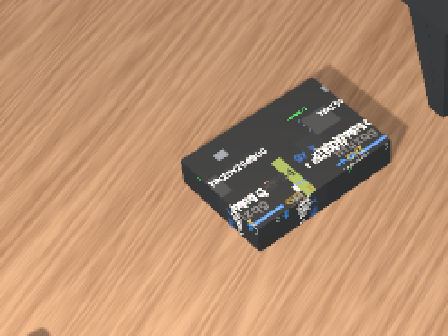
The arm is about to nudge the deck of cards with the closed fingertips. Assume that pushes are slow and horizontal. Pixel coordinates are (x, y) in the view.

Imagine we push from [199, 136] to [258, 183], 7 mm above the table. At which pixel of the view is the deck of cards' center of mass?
[287, 161]

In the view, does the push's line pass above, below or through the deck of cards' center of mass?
Below it

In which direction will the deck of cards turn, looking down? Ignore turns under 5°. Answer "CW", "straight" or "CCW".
CCW
